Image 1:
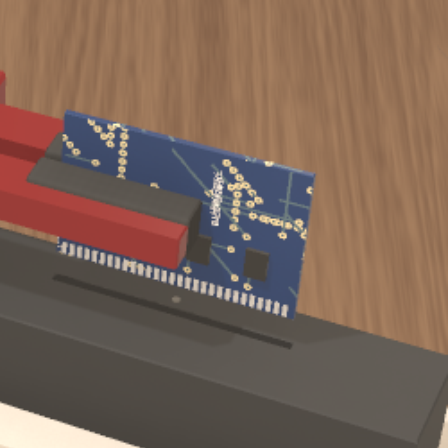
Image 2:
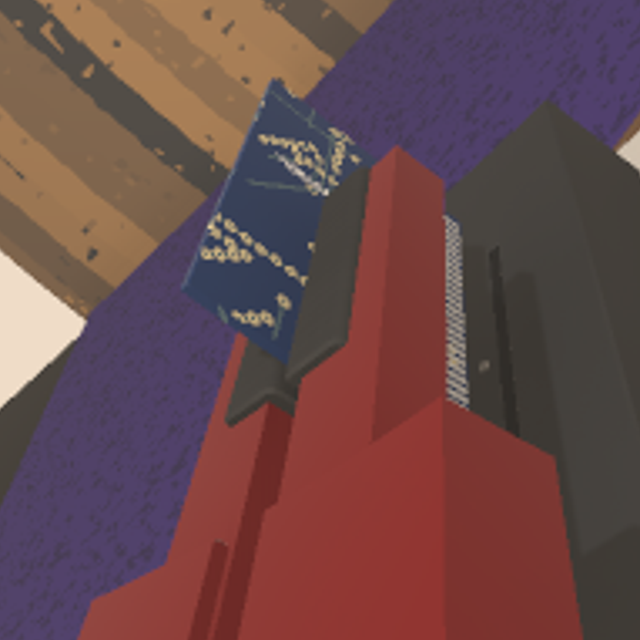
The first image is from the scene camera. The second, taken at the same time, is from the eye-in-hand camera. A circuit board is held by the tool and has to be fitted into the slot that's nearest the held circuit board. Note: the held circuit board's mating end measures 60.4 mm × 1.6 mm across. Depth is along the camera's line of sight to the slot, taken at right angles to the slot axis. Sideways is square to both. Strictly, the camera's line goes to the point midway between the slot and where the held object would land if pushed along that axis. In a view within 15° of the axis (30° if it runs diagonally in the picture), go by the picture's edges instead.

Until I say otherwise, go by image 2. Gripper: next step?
It's lined up and straight, so slide it straight in.
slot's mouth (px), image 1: (170, 310)
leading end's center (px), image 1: (173, 283)
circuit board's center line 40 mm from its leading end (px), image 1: (186, 154)
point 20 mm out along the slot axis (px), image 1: (176, 248)
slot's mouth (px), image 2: (503, 352)
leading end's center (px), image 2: (462, 326)
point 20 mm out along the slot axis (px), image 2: (406, 289)
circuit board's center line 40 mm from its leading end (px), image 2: (254, 178)
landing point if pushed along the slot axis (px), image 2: (502, 352)
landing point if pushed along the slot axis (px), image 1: (170, 309)
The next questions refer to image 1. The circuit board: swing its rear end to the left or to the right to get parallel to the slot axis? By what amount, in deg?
0.0°
